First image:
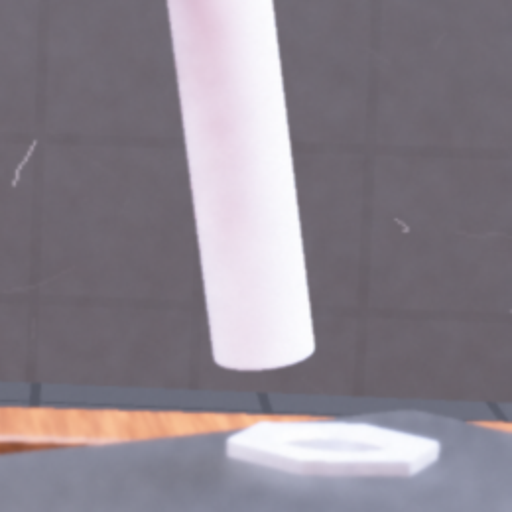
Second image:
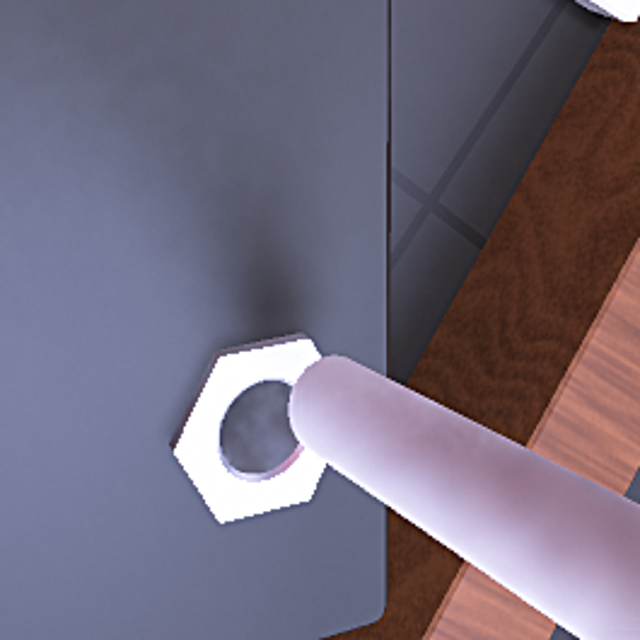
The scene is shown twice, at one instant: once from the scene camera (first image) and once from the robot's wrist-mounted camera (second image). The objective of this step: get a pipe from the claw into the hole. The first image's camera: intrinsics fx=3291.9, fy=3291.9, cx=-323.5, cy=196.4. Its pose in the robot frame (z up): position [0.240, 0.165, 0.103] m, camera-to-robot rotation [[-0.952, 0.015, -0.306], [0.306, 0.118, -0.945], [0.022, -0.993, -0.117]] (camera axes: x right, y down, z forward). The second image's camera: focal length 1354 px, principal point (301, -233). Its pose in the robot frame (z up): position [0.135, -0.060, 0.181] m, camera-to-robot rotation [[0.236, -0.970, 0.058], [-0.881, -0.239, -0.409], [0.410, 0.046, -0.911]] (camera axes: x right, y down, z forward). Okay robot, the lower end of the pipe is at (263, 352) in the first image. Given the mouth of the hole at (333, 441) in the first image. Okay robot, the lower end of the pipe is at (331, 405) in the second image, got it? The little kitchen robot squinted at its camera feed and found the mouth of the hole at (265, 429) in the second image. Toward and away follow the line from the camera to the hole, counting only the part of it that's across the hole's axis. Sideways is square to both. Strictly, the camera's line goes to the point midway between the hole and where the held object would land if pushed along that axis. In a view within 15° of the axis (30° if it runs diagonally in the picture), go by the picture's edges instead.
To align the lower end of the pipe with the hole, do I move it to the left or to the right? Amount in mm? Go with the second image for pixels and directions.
7.2 mm left

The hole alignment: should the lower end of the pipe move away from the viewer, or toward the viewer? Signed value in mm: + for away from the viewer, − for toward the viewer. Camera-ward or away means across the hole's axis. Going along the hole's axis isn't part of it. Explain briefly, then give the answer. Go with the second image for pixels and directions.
The second image: leading end at (331, 405), hole at (265, 429)
The first image: leading end at (263, 352), hole at (333, 441)
Let g be the gap along the axis, d the offset away from the second image's camera, and s the offset to the right in the second image
s ≈ 7.2 mm
In the second image it looks 3.0 mm out along the axis: 0.59 g + 0.81 d - 0.03 s = 3.0
In the first image it looks 8.9 mm out along the axis: 0.98 g + 0.18 d + 0.03 s = 8.9
Solving: g = 9.4 mm, d = -2.9 mm
So: 2.9

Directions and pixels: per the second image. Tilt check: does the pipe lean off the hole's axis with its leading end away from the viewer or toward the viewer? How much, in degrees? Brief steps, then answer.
If it were straight, the pipe would be seen about 37° from end-on
It's seen about 27° from end-on
Its rear end leans 37 - 27 = 10° toward the viewer, so its leading end points away from the viewer
So: 10° away
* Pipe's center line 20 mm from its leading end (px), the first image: (240, 170)
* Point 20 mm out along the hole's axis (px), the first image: (341, 253)
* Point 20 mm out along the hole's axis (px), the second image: (340, 525)
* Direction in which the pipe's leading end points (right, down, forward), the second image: [-0.39, 0.18, 0.90]
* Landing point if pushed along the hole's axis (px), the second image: (297, 367)
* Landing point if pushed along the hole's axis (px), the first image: (259, 440)

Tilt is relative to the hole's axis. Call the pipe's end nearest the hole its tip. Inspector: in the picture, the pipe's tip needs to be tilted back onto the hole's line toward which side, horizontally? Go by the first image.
Left

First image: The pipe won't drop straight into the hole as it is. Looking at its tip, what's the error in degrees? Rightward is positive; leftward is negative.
+9°
